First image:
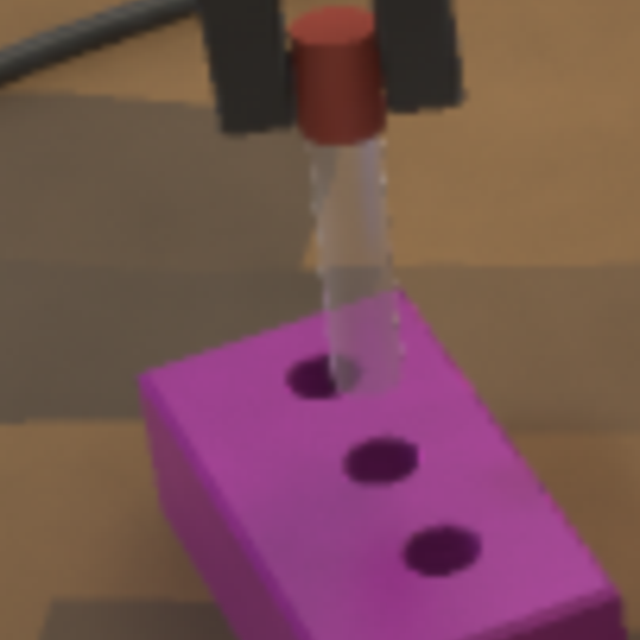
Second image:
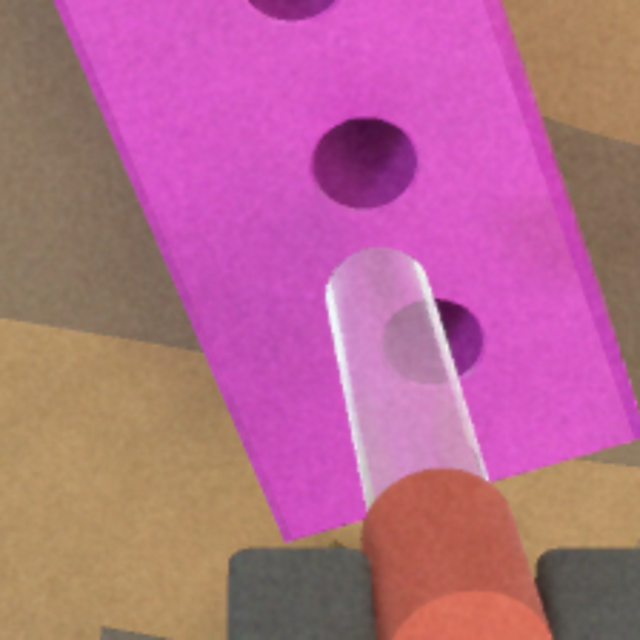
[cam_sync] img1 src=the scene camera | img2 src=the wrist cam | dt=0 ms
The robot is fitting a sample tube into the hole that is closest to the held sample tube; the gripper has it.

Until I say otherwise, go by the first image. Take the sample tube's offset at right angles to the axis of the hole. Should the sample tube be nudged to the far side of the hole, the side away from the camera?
Yes
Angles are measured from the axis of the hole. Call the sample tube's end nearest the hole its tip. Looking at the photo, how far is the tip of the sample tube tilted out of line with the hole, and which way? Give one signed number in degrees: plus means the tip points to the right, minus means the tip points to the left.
-3°
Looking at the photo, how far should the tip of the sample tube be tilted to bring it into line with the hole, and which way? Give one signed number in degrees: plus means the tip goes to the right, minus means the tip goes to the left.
3°
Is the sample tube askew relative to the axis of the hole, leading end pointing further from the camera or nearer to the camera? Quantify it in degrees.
6 deg nearer
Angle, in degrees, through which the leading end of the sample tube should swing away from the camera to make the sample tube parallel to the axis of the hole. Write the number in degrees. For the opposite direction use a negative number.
6
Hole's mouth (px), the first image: (381, 460)
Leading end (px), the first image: (368, 381)
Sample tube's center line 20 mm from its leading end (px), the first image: (354, 241)
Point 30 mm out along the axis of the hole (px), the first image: (352, 270)
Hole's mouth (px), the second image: (365, 165)
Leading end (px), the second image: (376, 289)
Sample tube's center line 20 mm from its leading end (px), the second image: (407, 413)
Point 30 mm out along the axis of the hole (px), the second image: (391, 362)
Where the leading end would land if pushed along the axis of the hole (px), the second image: (364, 196)
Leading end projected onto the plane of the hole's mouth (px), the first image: (382, 476)
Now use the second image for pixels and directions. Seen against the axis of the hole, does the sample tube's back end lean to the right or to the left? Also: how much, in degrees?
3 deg right
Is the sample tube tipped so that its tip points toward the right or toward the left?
Its tip points toward the left.
